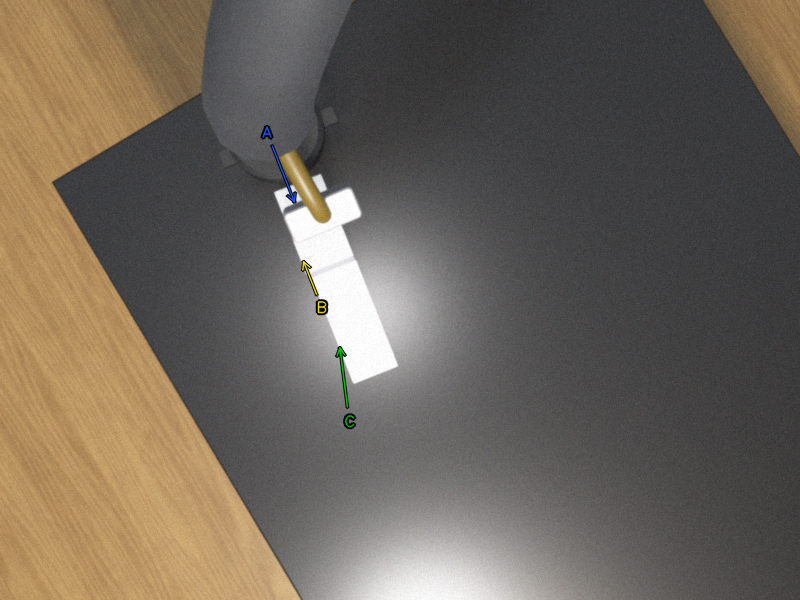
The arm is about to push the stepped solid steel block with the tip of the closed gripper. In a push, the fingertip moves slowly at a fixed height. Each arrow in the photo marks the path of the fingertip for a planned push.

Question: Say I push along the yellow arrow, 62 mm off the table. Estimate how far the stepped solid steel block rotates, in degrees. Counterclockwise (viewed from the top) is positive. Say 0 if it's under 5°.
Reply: -6
